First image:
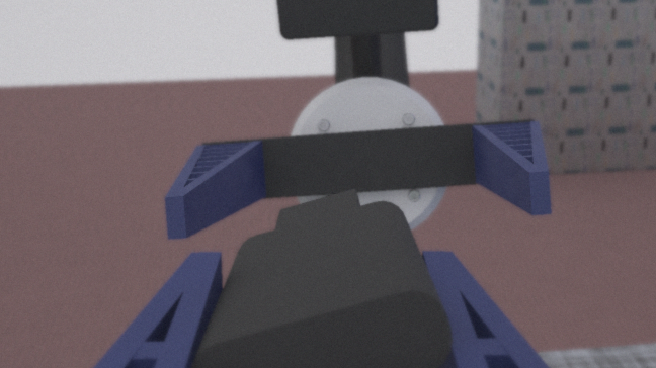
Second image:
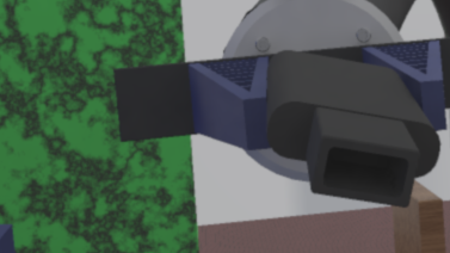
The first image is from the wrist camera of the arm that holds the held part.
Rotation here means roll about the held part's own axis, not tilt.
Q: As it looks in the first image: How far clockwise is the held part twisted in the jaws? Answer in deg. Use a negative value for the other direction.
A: -16

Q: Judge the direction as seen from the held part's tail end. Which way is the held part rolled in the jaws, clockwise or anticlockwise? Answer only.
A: Anticlockwise

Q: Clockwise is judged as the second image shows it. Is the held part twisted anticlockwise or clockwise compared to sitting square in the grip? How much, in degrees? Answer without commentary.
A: Clockwise, 16 degrees
